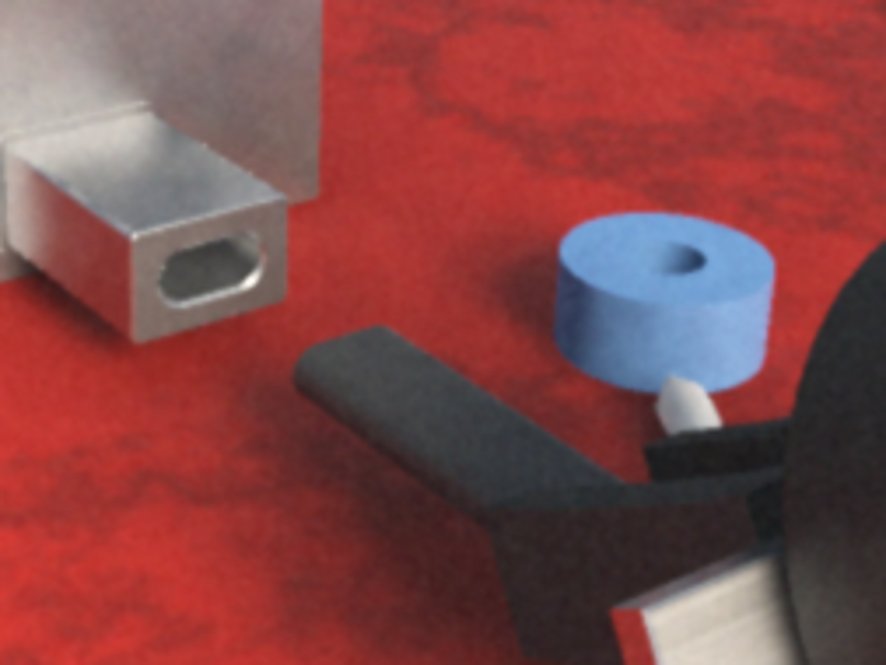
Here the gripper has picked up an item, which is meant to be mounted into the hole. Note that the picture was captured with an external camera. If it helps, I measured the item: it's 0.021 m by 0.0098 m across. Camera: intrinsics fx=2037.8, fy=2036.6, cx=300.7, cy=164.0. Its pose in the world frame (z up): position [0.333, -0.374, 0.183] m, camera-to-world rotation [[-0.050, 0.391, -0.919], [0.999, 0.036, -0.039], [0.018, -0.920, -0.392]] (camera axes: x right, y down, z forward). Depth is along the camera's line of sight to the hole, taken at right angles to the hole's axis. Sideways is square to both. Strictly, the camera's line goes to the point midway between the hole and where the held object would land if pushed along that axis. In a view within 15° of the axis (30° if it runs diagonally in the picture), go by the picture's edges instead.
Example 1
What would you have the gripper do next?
It's lined up and straight, so slide it straight in.

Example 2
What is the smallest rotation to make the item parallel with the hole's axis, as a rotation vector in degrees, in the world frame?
[0, 0, 0]

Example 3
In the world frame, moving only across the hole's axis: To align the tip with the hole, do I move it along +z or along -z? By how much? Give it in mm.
-z, 0.2 mm

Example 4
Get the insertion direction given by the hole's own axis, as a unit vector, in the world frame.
[-0.79, -0.61, 0.00]
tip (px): (344, 360)
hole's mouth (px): (212, 269)
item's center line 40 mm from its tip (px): (499, 468)
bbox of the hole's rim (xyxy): [160, 235, 261, 303]
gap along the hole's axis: 41.1 mm
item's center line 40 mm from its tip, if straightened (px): (499, 468)
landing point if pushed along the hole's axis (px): (212, 268)
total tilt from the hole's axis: 0°
